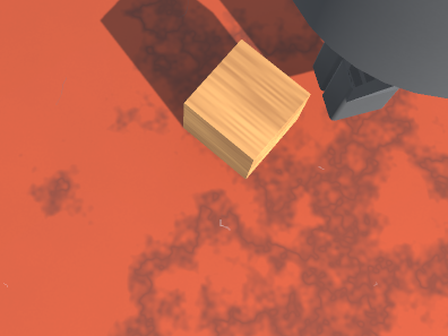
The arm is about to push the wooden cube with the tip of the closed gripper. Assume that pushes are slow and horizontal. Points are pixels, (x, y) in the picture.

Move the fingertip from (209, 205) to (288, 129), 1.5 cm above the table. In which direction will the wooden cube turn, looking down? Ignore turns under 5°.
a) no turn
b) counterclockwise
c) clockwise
b
